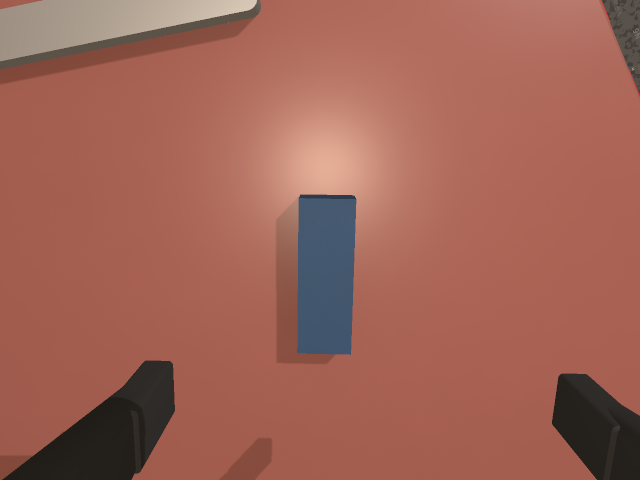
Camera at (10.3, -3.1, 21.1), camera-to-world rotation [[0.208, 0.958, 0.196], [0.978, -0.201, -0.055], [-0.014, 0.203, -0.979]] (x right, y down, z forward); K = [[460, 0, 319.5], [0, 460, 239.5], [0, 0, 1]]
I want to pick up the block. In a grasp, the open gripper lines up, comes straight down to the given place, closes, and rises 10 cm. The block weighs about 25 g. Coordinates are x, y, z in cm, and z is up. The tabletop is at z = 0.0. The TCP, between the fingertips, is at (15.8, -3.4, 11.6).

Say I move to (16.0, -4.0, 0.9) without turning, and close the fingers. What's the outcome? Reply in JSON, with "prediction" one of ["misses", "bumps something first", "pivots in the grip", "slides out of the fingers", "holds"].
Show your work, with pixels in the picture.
Open fingertips: (240, 272) and (427, 277)
Their height above the table: 0.9 cm
Way in: clear.
The fingers overlap it by 0.7 cm from their tips.
Width at the pads: 2.4 cm
Once gripped, the pads press on it head-on.
Weight: about 25 g
Center of mass: (325, 274), 0.0 cm horizontally from the middle of where it's gripped
The pads can hold that.
Answer: {"prediction": "holds"}
